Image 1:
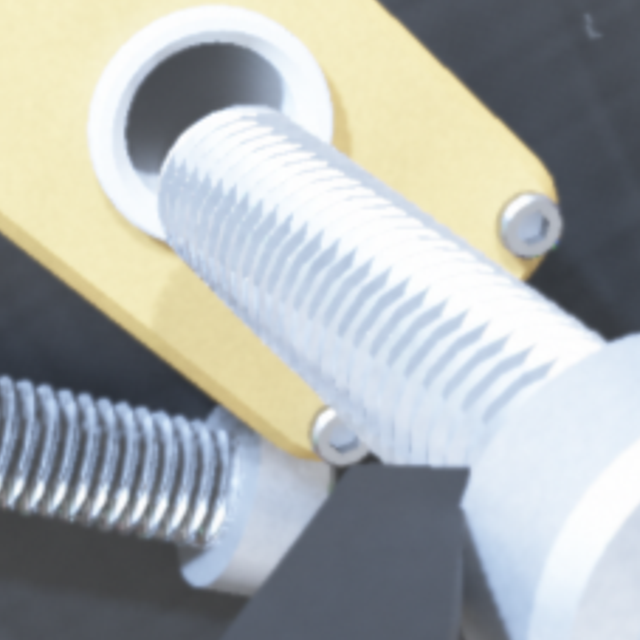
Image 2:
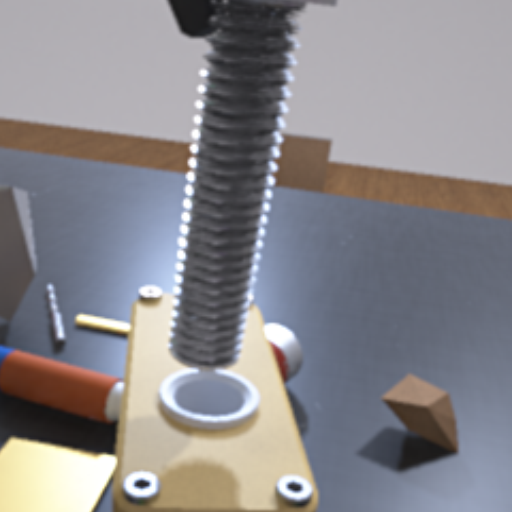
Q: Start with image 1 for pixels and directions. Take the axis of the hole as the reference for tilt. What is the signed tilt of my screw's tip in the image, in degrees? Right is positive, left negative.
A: -4°

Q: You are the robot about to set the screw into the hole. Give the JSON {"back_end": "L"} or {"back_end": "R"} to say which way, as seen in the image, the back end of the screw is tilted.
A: {"back_end": "R"}

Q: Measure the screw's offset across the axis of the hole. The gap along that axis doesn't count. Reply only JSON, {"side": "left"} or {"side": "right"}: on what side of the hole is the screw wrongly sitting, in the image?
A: {"side": "left"}

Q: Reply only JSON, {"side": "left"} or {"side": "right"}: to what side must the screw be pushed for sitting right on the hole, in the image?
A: {"side": "right"}

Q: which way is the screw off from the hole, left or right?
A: left

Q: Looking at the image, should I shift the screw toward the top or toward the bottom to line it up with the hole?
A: Shift it toward the top of the image.
